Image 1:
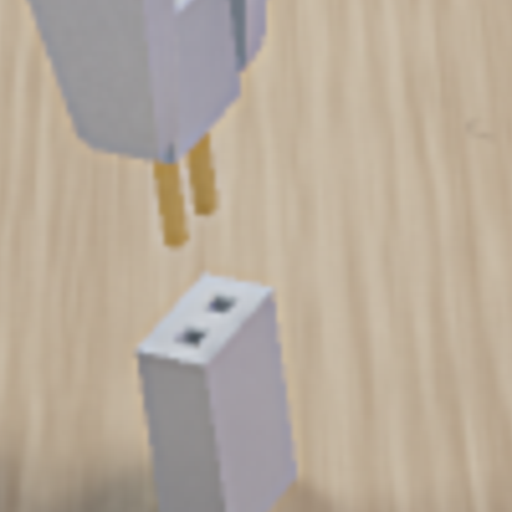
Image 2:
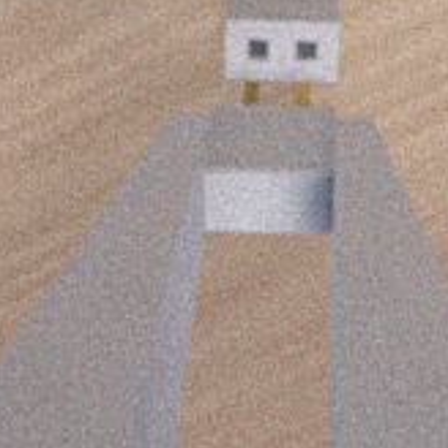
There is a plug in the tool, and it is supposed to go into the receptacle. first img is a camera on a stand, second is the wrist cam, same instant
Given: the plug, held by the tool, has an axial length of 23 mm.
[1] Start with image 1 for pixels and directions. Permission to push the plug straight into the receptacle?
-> Yes. It's lined up and straight, so slide it straight in.
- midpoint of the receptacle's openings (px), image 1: (205, 318)
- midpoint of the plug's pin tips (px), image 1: (191, 226)
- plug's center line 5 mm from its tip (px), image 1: (184, 176)
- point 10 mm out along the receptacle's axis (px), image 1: (191, 219)
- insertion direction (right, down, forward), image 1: [0.08, 0.90, 0.44]
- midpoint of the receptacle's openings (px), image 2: (282, 50)
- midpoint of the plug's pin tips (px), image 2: (278, 88)
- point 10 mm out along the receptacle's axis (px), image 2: (278, 91)
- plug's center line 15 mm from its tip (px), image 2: (271, 158)
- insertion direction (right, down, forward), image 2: [-0.03, -0.38, 0.92]
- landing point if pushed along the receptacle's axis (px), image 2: (281, 50)
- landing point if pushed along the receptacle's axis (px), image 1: (204, 319)

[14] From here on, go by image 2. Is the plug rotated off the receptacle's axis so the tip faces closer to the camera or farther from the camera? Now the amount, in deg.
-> 0°
